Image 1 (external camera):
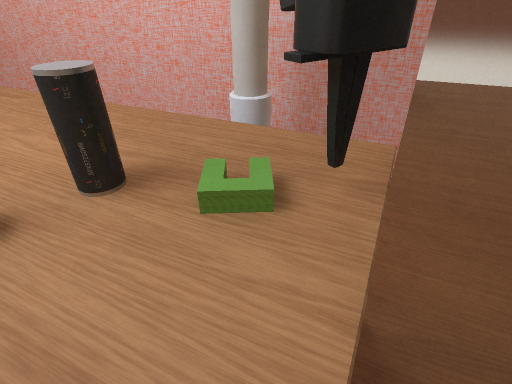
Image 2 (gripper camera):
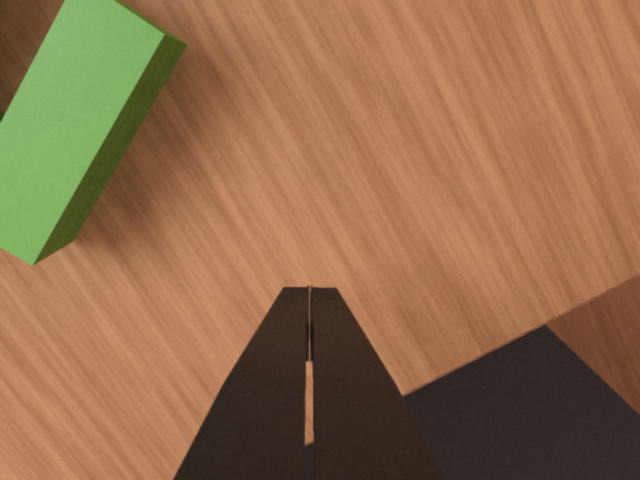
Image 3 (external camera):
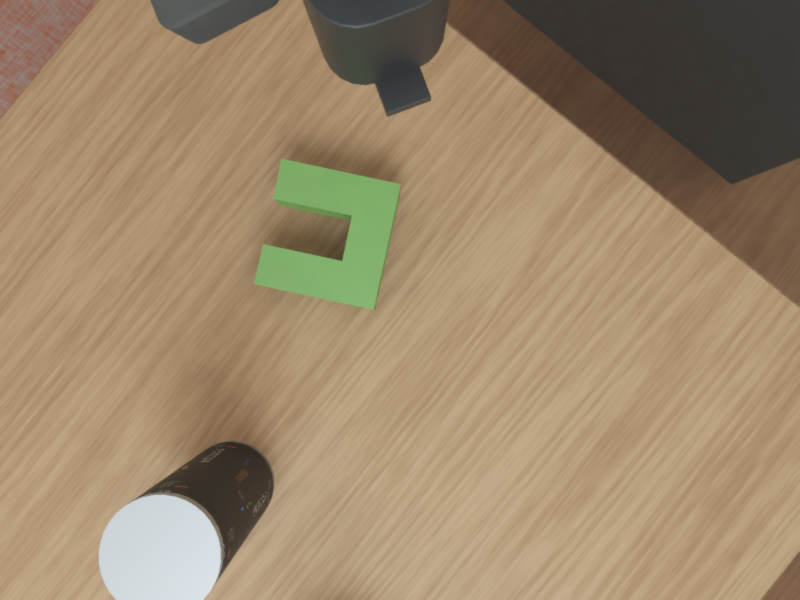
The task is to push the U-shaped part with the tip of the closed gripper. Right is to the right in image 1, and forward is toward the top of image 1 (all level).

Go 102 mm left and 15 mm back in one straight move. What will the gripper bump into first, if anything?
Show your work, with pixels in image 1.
Path of the gripper's tip: (335, 165) to (238, 173)
Height above the table: 33 mm to 33 mm
Nothing is in the way.
Answer: Nothing
